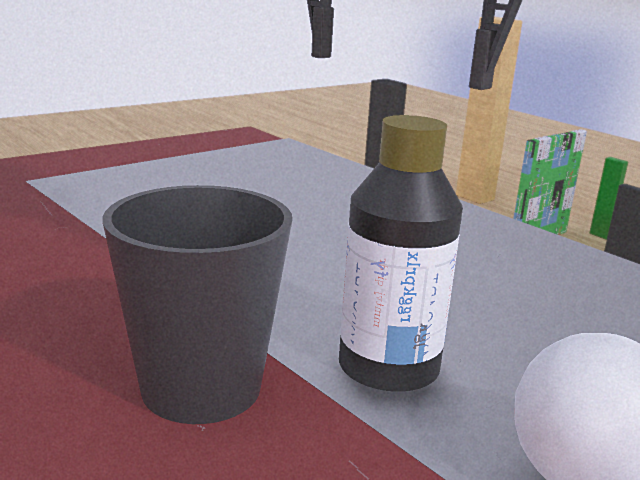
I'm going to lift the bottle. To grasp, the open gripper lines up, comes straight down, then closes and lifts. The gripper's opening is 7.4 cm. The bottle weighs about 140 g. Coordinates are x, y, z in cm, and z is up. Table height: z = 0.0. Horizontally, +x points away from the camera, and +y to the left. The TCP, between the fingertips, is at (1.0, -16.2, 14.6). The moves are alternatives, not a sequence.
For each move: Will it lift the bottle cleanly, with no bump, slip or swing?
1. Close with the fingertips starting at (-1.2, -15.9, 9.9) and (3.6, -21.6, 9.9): No.
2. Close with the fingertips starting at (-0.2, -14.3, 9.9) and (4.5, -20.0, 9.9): Yes.
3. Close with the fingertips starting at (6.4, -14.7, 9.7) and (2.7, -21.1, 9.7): No.
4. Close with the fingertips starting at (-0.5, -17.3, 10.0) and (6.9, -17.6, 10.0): Yes.
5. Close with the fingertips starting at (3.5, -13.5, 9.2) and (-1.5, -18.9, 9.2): No.
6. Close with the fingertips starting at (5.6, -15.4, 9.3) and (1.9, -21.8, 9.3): No.
